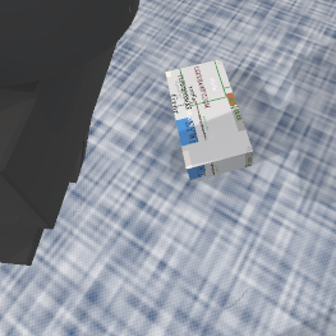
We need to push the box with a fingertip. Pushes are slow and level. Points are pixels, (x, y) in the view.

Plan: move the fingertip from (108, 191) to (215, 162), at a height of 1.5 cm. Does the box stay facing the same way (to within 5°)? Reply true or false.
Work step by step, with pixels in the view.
In the view, it goes mostly right.
The center of mass is at (206, 116).
The push's line passes below the center of mass.
Pushing right, below the center of mass, turns it counterclockwise.
Answer: false
